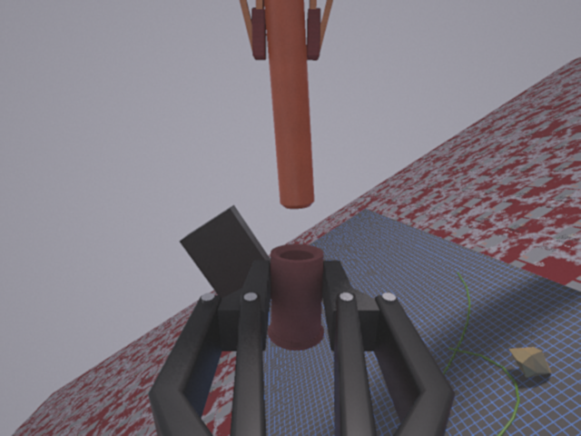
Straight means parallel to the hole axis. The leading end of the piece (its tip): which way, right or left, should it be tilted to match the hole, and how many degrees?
Left, 4°
